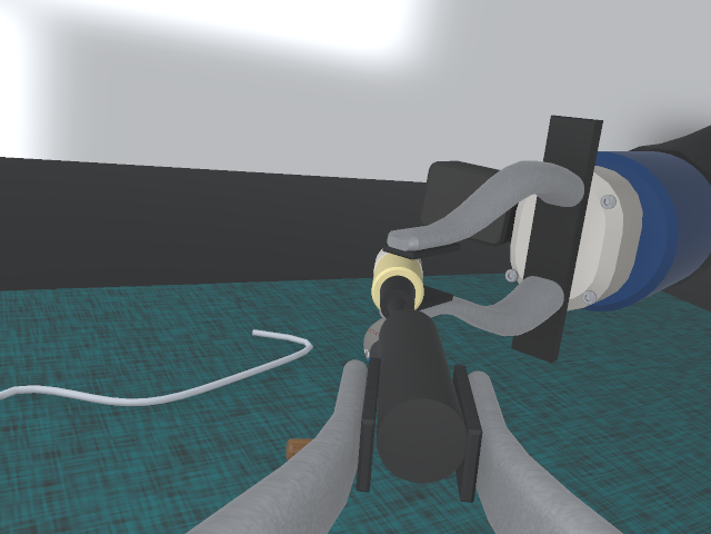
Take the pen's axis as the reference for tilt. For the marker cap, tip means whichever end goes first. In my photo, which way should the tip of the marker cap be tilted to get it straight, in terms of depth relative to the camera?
Toward the camera

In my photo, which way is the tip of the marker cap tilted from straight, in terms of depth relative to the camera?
Away from the camera

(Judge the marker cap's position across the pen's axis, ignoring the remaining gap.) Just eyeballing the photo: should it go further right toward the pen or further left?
It should go further left.

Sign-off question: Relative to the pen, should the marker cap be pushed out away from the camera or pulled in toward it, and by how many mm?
Out away from the camera, 1.1 mm

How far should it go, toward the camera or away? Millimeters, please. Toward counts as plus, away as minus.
-1.1 mm

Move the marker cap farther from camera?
Yes

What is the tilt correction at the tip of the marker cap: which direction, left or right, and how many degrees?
Right, 2°

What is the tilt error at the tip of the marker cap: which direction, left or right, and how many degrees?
Left, 2°

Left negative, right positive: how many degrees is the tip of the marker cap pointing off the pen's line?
-2°
